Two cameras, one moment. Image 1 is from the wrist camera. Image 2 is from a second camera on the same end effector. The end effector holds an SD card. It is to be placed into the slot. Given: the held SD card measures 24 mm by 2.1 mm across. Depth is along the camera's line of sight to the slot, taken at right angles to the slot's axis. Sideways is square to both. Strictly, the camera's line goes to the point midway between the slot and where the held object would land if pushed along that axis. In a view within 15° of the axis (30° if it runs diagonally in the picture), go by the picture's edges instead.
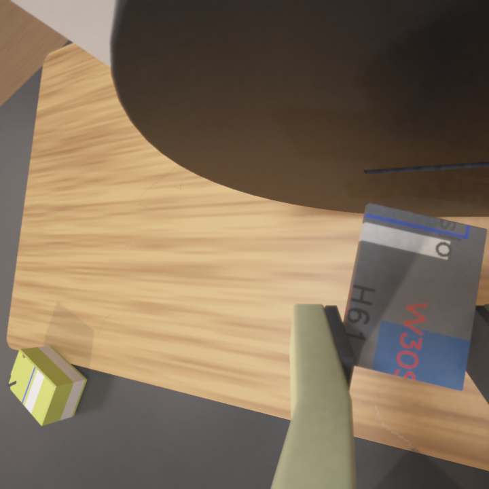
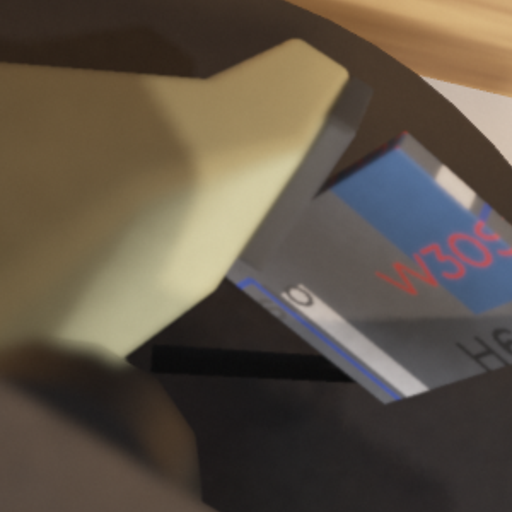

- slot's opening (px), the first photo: [427, 168]
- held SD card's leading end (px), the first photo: [425, 216]
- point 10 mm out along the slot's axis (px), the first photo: [425, 216]
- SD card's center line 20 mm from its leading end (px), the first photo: [408, 314]
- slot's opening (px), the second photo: [264, 364]
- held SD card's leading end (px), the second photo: [303, 327]
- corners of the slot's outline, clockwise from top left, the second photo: [152, 344], [365, 357], [366, 383], [150, 373]
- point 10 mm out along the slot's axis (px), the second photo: [303, 335]
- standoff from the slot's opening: 9.8 mm
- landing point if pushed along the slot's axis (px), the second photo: [265, 356]
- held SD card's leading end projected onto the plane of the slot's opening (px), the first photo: [427, 169]
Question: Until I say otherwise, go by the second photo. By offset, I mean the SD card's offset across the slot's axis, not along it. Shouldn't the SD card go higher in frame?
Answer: No
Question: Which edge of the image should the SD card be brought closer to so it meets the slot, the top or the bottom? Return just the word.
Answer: bottom
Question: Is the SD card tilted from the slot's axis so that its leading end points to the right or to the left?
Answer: left
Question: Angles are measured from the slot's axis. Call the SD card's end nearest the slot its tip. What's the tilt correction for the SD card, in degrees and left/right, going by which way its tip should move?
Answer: 7° right
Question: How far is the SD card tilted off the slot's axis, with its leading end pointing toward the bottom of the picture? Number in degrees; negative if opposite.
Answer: -4
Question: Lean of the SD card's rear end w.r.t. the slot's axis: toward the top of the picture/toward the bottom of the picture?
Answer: down
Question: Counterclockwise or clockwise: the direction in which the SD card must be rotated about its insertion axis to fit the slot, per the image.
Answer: counterclockwise
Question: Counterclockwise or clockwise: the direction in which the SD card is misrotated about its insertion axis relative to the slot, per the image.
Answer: clockwise
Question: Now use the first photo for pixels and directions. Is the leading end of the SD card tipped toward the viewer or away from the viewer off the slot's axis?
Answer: away
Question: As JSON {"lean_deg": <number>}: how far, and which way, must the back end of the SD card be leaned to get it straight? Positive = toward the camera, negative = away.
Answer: {"lean_deg": -5}
